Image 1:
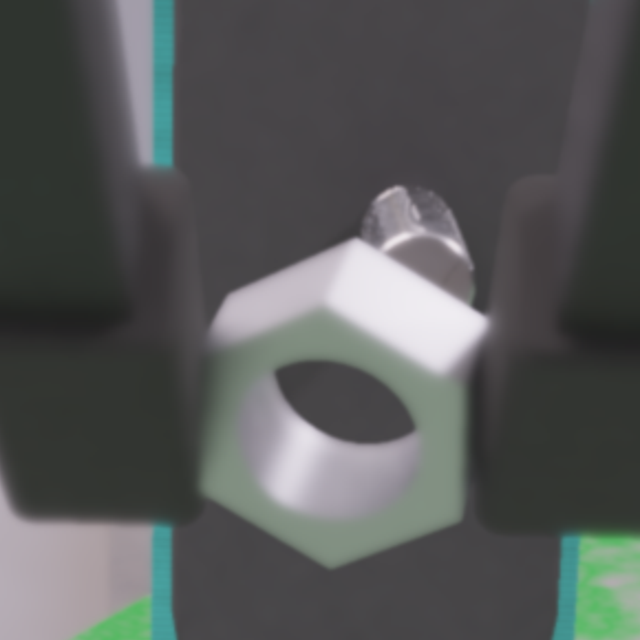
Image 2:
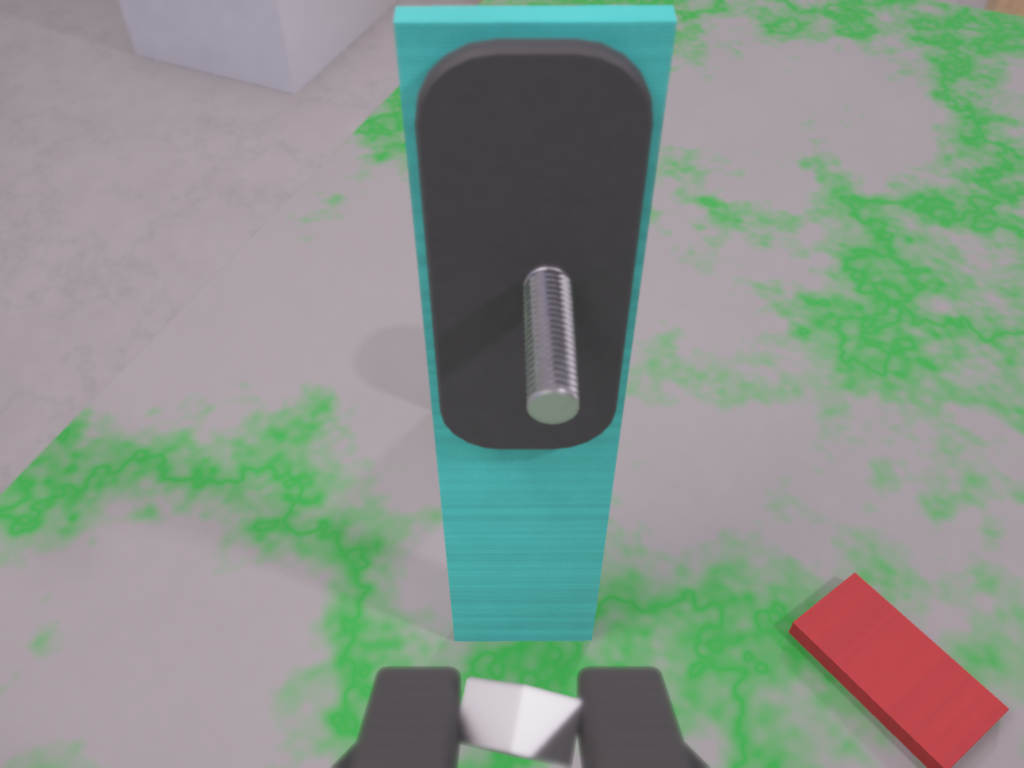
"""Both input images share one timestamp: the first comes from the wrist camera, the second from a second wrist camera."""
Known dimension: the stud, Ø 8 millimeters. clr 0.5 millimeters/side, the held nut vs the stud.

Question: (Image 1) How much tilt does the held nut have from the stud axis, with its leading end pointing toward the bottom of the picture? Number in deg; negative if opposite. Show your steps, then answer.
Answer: Leading end at (357, 370)
10 mm back along its center line: (313, 476)
If it were straight, that would be at (359, 415)
The difference has a component of 64.7 px toward the bottom of the picture
At about 21.22 px/mm, that's 64.7 / 21.22 = 3.0 mm
Its back end leans asin(3.0 / 10) = 17° that way, so its leading end points toward the top of the picture
=> -17
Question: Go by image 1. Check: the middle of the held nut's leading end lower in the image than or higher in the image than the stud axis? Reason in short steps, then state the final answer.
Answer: Leading end at (357, 370), stud at (420, 285)
Gap along the axis ≈ 44.7 mm
Pushed straight on, it lands at (353, 241)
Its miss has a component of 44.6 px toward the top of the picture
Scale that way ≈ 13.92 px/mm
Offset = 44.6 / 13.92 = 3.2 mm
=> Higher
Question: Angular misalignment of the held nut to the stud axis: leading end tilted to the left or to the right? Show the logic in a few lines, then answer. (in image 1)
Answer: Leading end at (357, 370)
10 mm back along its center line: (313, 476)
If it were straight, that would be at (359, 415)
The difference has a component of 46.2 px to the left
At about 21.86 px/mm, that's 46.2 / 21.86 = 2.1 mm
Its back end leans asin(2.1 / 10) = 12° that way, so its leading end points to the right
=> Right
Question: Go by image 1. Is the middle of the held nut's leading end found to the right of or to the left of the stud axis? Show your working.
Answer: Leading end at (357, 370), stud at (420, 285)
Gap along the axis ≈ 44.7 mm
Pushed straight on, it lands at (353, 241)
Its miss has a component of 67.4 px to the left
Scale that way ≈ 14.0 px/mm
Offset = 67.4 / 14.0 = 4.8 mm
=> Left
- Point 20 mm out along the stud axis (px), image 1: (432, 339)
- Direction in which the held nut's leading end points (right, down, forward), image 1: [0.20, -0.54, 0.82]
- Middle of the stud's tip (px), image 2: (553, 408)
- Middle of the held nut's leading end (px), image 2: (525, 691)
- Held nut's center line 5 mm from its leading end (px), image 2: (516, 737)
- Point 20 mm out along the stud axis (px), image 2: (558, 522)
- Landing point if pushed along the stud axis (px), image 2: (520, 394)
